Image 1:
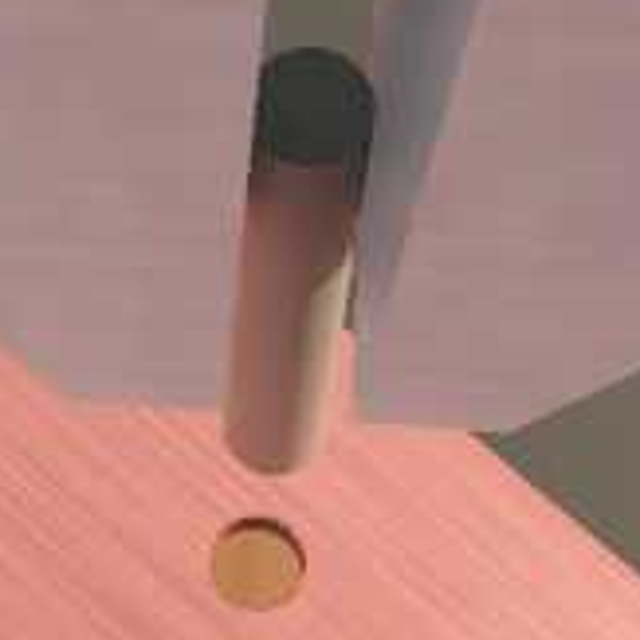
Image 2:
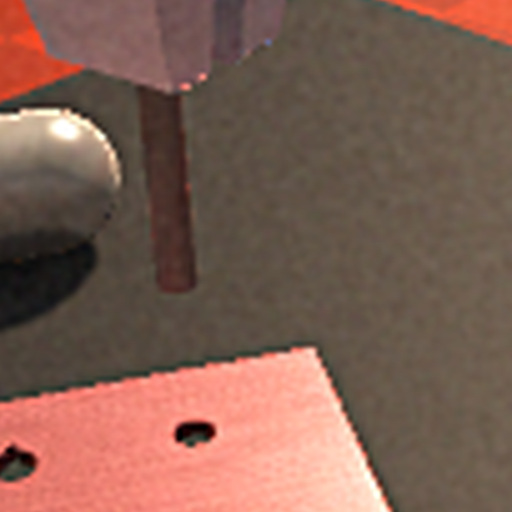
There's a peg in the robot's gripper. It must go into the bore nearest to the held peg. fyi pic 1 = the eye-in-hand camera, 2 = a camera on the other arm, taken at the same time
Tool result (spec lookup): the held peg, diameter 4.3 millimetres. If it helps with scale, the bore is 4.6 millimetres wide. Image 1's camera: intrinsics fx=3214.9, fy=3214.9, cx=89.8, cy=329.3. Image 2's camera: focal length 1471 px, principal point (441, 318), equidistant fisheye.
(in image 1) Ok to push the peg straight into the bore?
Yes. It's lined up and straight, so guide it straight in.
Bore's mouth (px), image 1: (255, 562)
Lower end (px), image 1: (273, 427)
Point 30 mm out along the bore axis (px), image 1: (283, 343)
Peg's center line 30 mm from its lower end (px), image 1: (306, 139)
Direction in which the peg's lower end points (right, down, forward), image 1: [0.02, 0.35, 0.94]
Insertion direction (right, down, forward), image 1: [0.01, 0.36, 0.93]
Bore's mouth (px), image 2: (194, 432)
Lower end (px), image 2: (177, 282)
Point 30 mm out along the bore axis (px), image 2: (168, 197)
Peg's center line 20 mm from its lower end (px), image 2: (160, 109)
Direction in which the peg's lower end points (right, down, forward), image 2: [-0.01, 0.82, 0.57]
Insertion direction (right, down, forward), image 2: [-0.01, 0.83, 0.56]
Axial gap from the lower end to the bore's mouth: 19.8 mm
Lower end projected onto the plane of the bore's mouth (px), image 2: (194, 432)
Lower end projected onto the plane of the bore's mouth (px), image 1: (256, 562)
